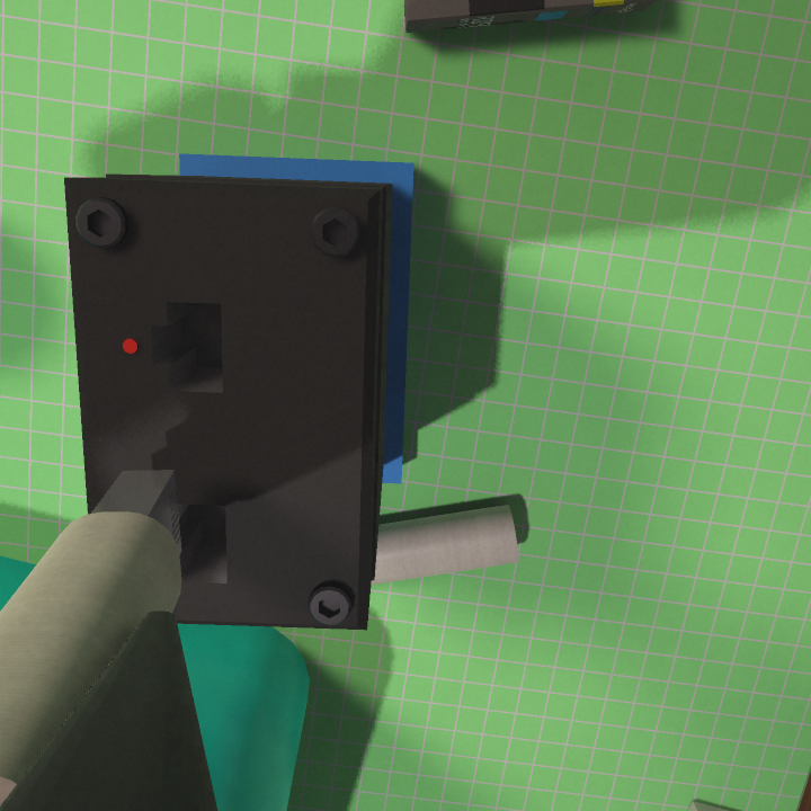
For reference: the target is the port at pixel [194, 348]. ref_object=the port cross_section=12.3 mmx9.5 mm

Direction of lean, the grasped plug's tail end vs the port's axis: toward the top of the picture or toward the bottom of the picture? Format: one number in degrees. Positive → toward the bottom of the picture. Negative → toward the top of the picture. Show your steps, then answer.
Tip at (153, 510)
30 mm back along its center line: (77, 642)
If it were straight, that would be at (59, 632)
The difference has a component of 10.0 px toward the bottom of the picture
At about 9.31 px/mm, that's 10.0 / 9.31 = 1.1 mm
Its tail end leans asin(1.1 / 30) = 2° that way, so its tip points toward the top of the picture
So: 2
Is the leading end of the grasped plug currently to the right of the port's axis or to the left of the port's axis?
Left
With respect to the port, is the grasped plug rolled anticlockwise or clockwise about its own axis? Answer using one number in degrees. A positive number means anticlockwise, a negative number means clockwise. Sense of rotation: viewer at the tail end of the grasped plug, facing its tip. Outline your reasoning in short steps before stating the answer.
Across its tip, its midline runs from (119, 511) to (187, 509)
Matched to the port, that would run from (119, 510) to (187, 511)
So it's rolled about 2° anticlockwise
So: 2
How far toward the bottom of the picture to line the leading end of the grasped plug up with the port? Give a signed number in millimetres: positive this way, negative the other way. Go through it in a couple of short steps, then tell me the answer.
Tip at (153, 510), port at (194, 348)
Gap along the axis ≈ 9.3 mm
Pushed straight in, it lands at (172, 485)
Its miss has a component of 137.4 px toward the bottom of the picture
Scale that way ≈ 6.92 px/mm
Offset = 137.4 / 6.92 = 19.9 mm
So: -19.9
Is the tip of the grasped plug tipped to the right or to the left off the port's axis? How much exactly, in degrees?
3 deg left
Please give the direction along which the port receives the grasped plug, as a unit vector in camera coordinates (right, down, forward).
[0.00, -0.27, 0.96]
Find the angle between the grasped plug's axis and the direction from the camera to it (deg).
28
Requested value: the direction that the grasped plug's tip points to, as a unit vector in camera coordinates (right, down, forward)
[-0.05, -0.30, 0.95]
